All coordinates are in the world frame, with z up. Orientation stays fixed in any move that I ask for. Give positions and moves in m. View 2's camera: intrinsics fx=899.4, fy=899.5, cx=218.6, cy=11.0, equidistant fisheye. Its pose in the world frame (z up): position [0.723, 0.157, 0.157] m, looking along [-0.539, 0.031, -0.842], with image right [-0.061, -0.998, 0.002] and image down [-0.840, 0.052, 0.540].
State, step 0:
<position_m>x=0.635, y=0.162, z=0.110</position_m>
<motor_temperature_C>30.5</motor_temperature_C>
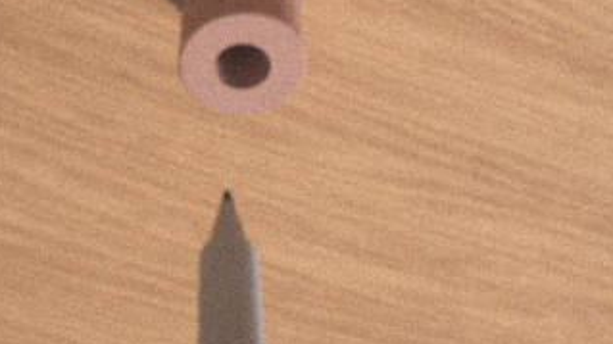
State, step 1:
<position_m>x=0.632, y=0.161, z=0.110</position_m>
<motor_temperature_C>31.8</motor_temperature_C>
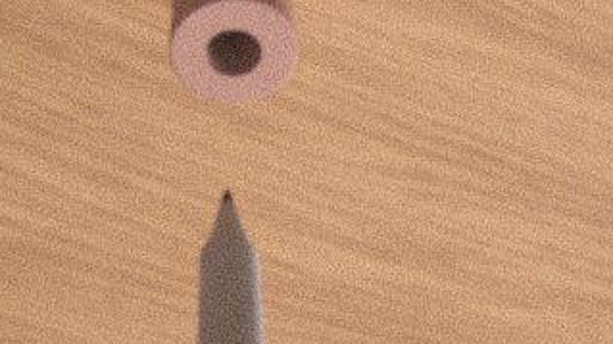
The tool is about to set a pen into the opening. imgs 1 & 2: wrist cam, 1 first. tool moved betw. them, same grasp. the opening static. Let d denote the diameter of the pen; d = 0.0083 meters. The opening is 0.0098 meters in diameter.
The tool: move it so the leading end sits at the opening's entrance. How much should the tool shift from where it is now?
x=0.011, y=-0.002, z=-0.022
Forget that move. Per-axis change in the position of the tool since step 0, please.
x=-0.003, y=-0.001, z=0.000
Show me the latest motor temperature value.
31.8 C
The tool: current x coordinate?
0.632
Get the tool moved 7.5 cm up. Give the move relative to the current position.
x=0.000, y=0.000, z=0.075
